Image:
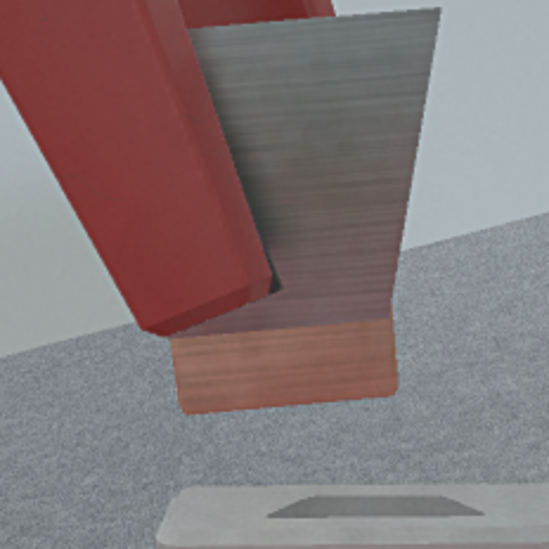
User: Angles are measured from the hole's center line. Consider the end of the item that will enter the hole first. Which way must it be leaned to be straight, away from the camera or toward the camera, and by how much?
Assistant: Away from the camera, 2.1°

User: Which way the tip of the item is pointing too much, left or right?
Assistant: It points too much to the right.

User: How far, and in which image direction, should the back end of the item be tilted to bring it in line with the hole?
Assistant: 4.9° to the right

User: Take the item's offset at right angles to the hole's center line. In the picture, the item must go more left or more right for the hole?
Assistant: More right

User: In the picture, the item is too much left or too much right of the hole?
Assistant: Too much left

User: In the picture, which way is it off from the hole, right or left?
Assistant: left
